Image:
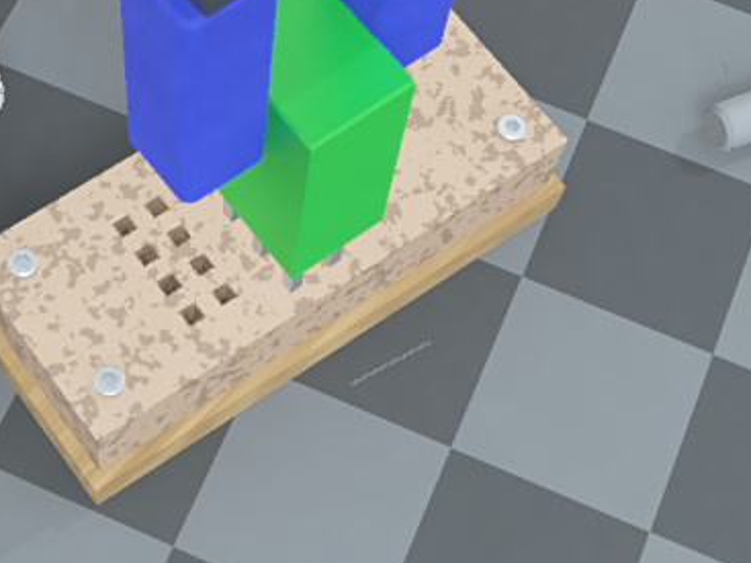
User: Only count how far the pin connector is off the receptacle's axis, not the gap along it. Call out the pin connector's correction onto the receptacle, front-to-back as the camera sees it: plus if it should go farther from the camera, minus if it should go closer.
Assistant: +13 mm
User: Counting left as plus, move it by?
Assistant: 10 mm
